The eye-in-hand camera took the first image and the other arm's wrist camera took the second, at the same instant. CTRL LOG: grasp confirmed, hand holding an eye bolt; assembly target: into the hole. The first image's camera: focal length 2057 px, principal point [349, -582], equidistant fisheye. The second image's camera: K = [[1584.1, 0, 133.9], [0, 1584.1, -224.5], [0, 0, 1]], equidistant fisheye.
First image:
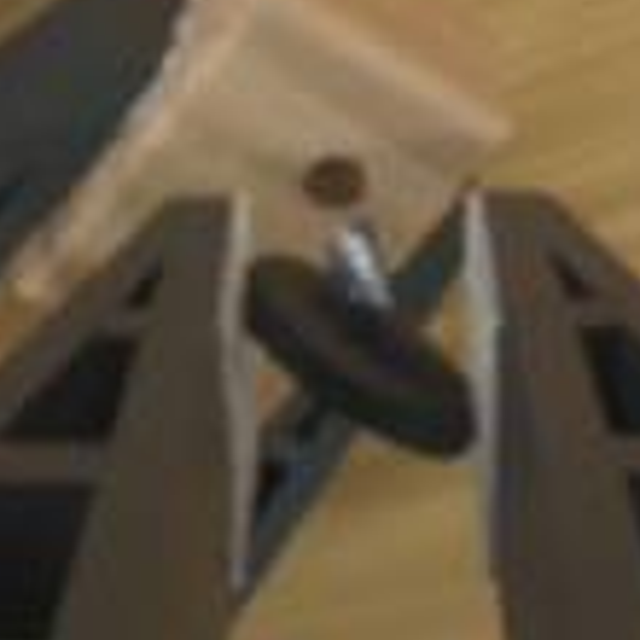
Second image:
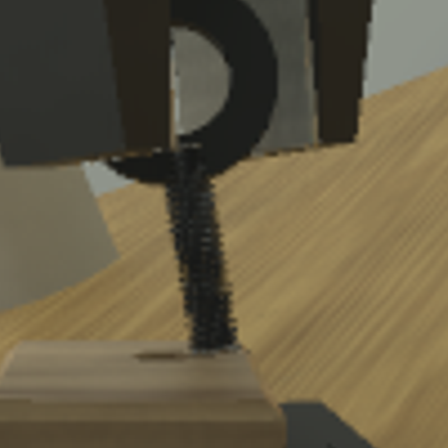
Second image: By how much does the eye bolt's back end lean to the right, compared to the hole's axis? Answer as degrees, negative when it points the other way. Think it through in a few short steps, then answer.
Tip at [216, 353]
10 mm back along its center line: [194, 221]
If it were straight, that would be at [215, 219]
The difference has a component of 21.4 px to the left
At about 13.64 px/mm, that's 21.4 / 13.64 = 1.6 mm
Its back end leans asin(1.6 / 10) = 9° that way, so its tip points to the right
Final answer: -9
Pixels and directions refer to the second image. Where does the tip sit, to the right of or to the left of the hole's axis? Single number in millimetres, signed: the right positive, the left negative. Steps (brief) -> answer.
Tip at [216, 353], hole at [162, 356]
Gap along the axis ≈ 0.6 mm
Pushed straight in, it lands at [215, 361]
Its miss has a component of 53.3 px to the right
Scale that way ≈ 13.59 px/mm
Offset = 53.3 / 13.59 = 3.9 mm
Final answer: +3.9
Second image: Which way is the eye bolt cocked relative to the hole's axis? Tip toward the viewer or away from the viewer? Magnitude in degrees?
11° toward
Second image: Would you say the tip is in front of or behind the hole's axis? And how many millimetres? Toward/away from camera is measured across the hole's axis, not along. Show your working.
The second image: tip at [216, 353], hole at [162, 356]
The first image: tip at [359, 250], hole at [336, 186]
Let g be the gap along the axis, d the offset away from the second image's camera, and s the offset to the right in the second image
s ≈ 3.9 mm
In the second image it looks 0.2 mm out along the axis: 0.99 g + 0.15 d = 0.2
In the first image it looks 4.3 mm out along the axis: 0.49 g - 0.7 d + 0.52 s = 4.3
Solving: g = 0.6 mm, d = -2.8 mm
Final answer: 2.8 mm in front
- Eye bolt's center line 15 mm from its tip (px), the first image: [359, 320]
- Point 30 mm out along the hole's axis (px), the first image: [336, 458]
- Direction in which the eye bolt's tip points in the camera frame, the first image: [0.00, 0.12, 0.99]
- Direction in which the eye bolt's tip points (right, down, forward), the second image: [0.15, 0.90, -0.40]
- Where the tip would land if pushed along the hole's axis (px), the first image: [359, 245]
